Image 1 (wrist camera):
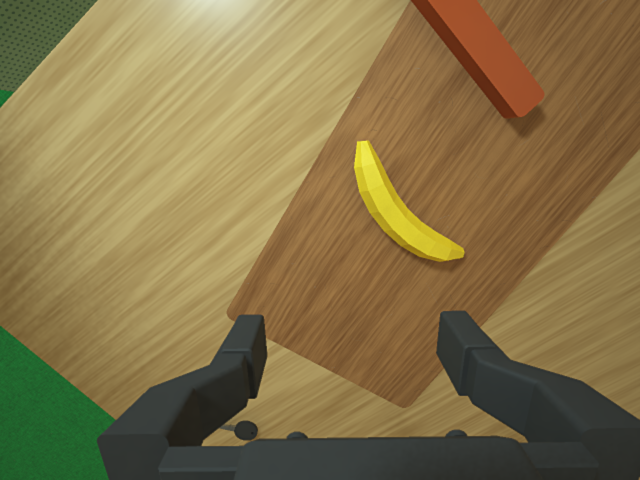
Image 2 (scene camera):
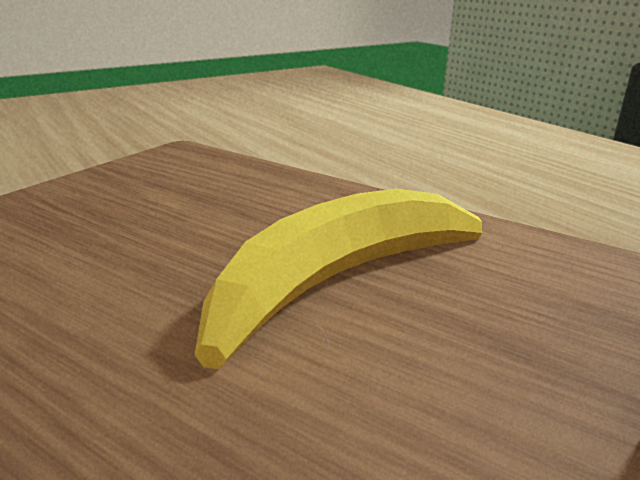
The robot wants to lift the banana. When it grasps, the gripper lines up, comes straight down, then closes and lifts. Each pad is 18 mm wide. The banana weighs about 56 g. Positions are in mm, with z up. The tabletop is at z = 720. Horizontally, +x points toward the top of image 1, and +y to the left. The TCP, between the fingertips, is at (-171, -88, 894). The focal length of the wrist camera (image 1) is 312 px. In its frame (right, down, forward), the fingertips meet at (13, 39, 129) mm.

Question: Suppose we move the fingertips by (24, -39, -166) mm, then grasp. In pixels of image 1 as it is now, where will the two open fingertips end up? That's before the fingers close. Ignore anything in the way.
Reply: (340, 203) and (419, 201)

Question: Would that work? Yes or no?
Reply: Yes

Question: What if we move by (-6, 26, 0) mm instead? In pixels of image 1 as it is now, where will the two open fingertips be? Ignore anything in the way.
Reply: (205, 348) and (373, 345)

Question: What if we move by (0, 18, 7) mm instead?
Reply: (216, 346) and (396, 343)

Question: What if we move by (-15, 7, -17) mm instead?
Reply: (259, 341) and (407, 339)

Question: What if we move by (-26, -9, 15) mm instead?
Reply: (286, 415) and (467, 412)

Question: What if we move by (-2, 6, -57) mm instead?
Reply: (272, 281) and (392, 279)

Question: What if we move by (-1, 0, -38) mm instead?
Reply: (278, 296) and (412, 293)

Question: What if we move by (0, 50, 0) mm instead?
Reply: (146, 335) and (316, 332)

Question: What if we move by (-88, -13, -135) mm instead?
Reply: (311, 331) and (389, 329)
